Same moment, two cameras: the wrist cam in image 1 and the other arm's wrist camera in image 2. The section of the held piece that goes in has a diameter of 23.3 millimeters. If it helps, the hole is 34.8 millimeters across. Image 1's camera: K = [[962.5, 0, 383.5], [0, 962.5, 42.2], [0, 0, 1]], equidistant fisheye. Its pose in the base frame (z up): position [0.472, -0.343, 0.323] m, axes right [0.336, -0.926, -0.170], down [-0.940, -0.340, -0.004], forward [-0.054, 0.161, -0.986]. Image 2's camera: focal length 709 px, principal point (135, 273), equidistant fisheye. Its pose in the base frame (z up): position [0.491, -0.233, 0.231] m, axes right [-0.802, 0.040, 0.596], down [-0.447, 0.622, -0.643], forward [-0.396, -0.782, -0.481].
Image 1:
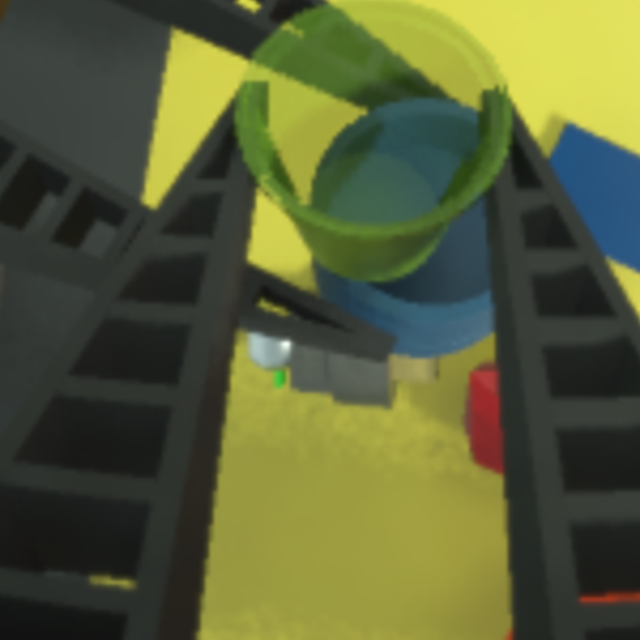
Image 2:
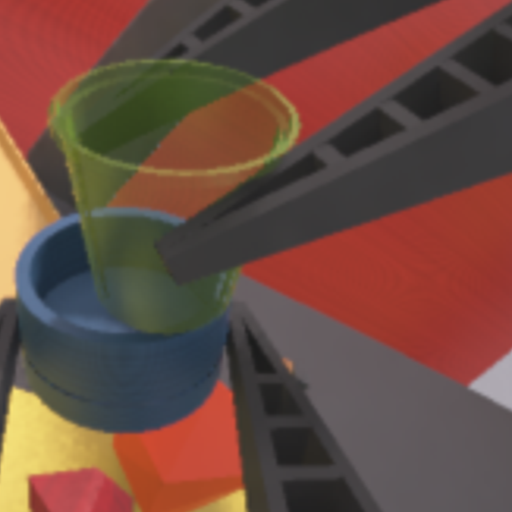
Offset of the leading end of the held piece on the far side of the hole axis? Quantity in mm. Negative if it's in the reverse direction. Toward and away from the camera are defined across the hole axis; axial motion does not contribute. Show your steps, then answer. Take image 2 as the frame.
Image 2: leading end at (164, 285), hole at (124, 267)
Image 1: leading end at (370, 213), hole at (431, 204)
Let g be the gap along the axis, d the offset away from image 2's camera, and s the offset to the right in image 2
s ≈ 7.1 mm
In image 2 it looks -3.0 mm out along the axis: 0.79 g + 0.62 d - 0.02 s = -3.0
In image 1 it looks -9.1 mm across the axis (right is positive): 0.98 d - 0.21 s = -9.1
Solving: g = 2.5 mm, d = -7.8 mm
=> -7.8
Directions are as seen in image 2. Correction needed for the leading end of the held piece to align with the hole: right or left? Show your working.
Leading end at (164, 285), hole at (124, 267)
Gap along the axis ≈ 2.5 mm
Pushed straight in, it lands at (163, 296)
Its miss has a component of 40.1 px right
Scale that way ≈ 5.64 px/mm
Offset = 40.1 / 5.64 = 7.1 mm
=> Left
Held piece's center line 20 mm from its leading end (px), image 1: (372, 156)
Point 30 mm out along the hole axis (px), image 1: (453, 117)
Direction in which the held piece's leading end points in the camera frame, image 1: [-0.03, 0.56, 0.83]
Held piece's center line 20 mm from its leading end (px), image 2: (170, 187)
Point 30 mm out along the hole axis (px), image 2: (127, 117)
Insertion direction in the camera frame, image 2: [-0.02, 0.78, 0.62]
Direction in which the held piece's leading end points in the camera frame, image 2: [-0.02, 0.76, 0.65]
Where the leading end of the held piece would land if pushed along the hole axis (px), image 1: (369, 219)
